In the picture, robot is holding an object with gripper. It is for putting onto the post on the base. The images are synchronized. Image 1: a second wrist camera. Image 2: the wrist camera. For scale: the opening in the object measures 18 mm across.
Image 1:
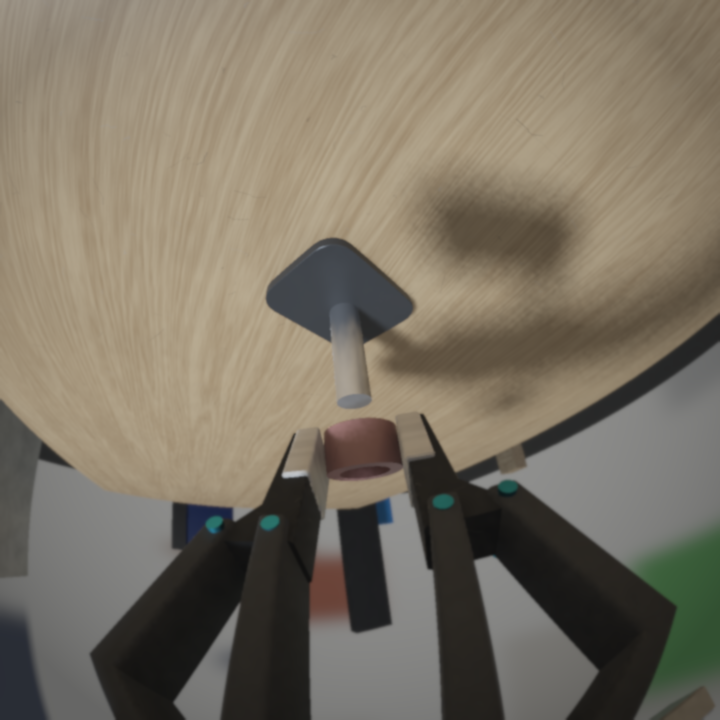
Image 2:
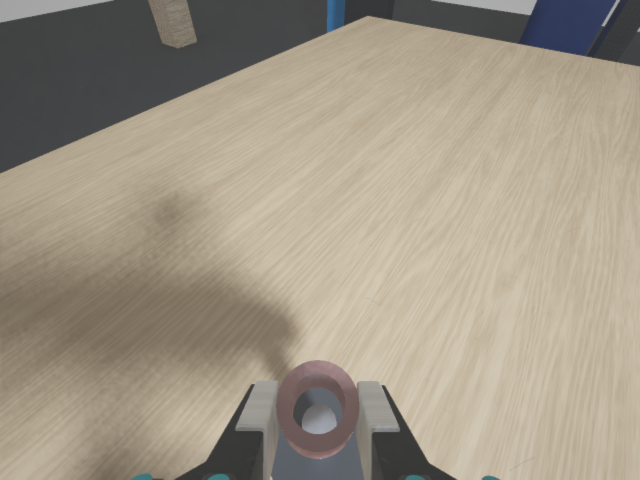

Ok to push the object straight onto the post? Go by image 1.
Yes. It's lined up and straight, so slide it straight on.
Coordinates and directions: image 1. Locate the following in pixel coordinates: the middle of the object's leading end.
(359, 431)
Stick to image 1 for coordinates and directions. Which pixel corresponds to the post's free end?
(354, 401)
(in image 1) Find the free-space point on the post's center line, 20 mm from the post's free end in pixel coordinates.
(360, 451)
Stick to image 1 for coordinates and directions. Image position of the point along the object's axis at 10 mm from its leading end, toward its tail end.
(363, 457)
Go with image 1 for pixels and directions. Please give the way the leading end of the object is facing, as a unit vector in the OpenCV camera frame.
[-0.11, -0.84, 0.54]
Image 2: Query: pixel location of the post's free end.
(319, 423)
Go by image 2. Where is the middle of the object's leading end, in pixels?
(317, 413)
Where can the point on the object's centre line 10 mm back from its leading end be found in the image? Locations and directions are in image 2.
(317, 406)
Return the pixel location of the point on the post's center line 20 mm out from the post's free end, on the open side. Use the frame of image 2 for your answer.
(319, 410)
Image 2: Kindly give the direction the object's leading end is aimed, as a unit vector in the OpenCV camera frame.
[-0.01, 0.66, 0.75]
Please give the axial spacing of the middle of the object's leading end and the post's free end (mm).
12.1 mm
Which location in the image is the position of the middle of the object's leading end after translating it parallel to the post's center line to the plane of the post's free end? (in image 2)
(317, 420)
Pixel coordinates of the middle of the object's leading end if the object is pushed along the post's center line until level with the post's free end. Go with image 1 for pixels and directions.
(356, 402)
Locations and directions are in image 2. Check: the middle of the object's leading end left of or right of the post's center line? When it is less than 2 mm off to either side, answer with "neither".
neither
